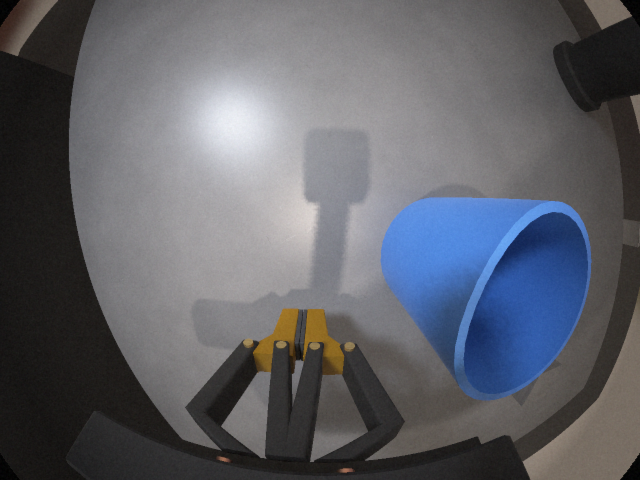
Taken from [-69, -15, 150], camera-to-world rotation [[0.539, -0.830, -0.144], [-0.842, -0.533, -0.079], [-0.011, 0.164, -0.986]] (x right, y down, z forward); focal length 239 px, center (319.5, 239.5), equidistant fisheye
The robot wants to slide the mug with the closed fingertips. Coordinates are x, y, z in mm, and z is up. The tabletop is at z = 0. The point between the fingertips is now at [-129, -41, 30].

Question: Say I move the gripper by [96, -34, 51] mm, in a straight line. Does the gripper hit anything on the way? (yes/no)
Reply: yes

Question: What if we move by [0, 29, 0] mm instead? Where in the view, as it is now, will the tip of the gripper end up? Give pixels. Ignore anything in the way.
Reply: [259, 291]

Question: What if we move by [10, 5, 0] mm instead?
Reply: [305, 300]

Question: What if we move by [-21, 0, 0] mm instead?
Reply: [284, 342]
